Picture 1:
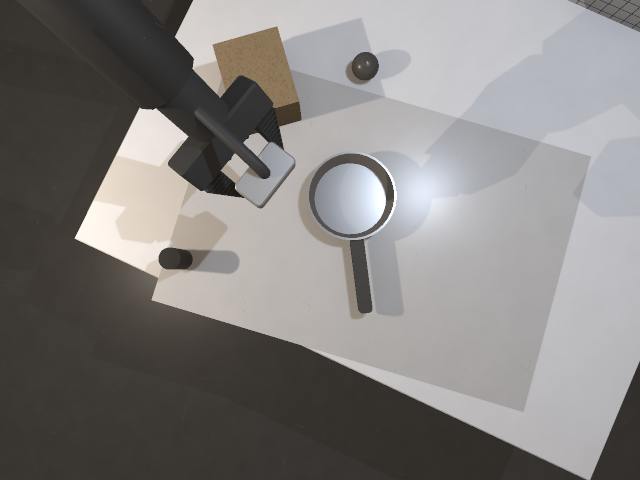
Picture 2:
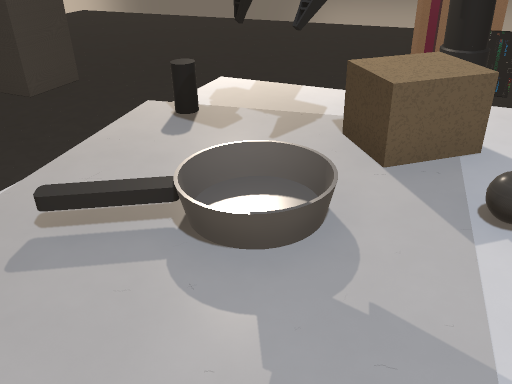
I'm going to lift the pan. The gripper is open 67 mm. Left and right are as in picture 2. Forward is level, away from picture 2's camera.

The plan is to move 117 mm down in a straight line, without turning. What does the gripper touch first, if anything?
Nothing
